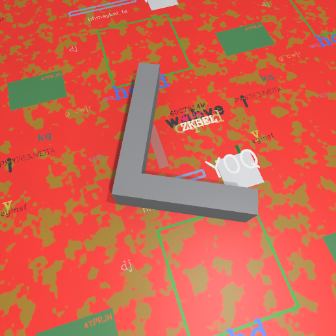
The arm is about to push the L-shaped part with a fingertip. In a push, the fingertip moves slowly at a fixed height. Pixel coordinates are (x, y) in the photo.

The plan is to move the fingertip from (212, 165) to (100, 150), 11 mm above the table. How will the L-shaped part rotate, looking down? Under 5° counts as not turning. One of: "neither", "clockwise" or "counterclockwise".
neither
